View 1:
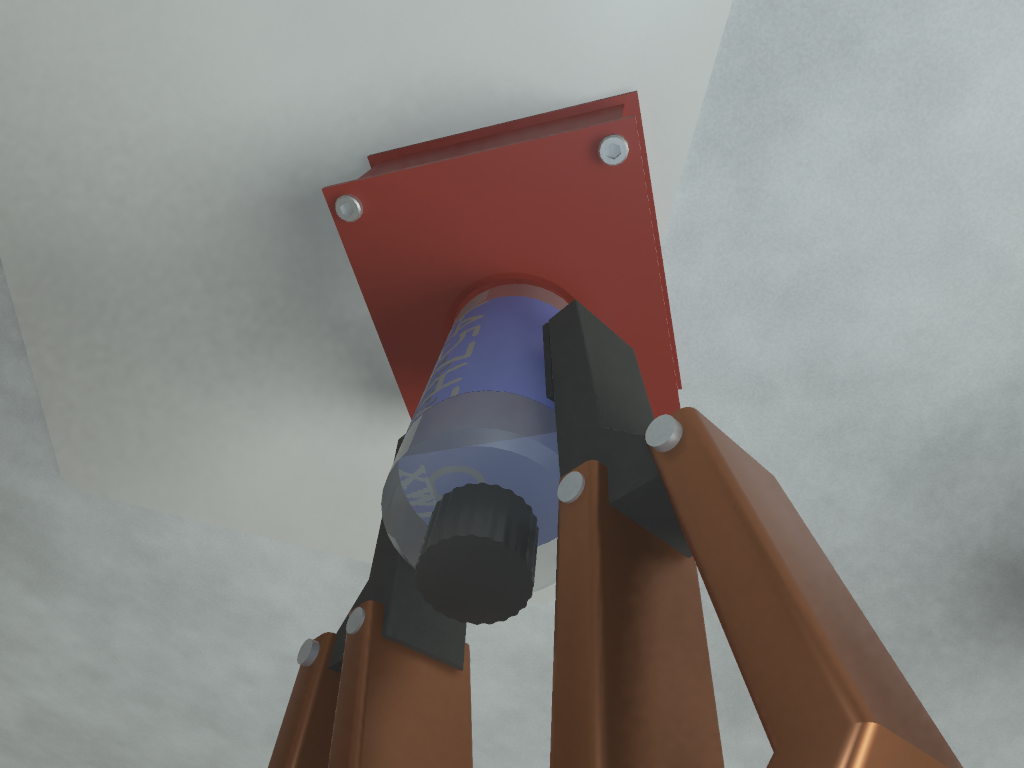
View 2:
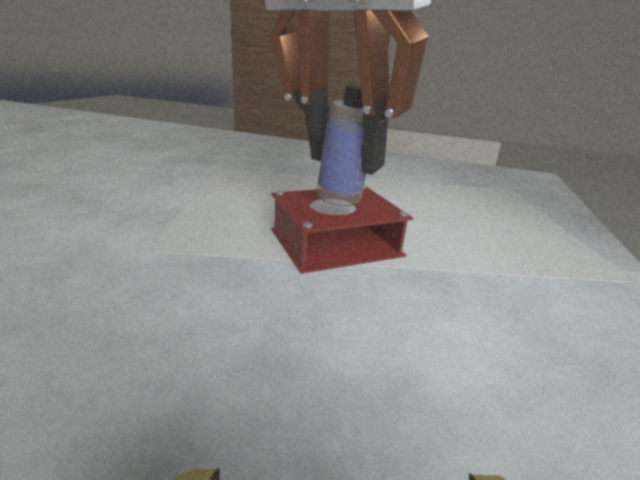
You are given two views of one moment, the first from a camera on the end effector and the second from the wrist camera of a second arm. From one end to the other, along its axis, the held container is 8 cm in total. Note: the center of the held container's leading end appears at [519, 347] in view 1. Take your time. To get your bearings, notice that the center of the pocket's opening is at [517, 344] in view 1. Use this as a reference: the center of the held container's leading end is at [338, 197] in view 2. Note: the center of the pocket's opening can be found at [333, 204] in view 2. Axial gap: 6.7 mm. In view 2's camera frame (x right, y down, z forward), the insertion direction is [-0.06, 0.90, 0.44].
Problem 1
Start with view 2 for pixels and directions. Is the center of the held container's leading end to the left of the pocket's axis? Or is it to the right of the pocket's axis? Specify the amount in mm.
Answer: right, 3.2 mm
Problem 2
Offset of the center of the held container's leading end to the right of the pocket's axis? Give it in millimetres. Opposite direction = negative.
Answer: 3.2
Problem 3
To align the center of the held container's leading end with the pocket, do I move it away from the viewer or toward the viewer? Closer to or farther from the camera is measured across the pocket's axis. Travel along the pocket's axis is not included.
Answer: away
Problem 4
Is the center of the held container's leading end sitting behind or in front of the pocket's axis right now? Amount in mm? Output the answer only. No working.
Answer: in front, 0.9 mm
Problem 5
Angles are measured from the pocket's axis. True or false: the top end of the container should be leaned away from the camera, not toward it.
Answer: True
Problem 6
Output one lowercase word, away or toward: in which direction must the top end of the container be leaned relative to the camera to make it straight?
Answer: away
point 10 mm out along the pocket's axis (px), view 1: [511, 364]
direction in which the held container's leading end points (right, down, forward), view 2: [-0.15, 0.86, 0.49]
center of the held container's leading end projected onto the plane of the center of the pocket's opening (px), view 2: [337, 205]
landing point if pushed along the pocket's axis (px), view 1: [523, 334]
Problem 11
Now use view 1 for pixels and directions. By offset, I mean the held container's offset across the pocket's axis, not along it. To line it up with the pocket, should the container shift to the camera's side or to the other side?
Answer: the other side
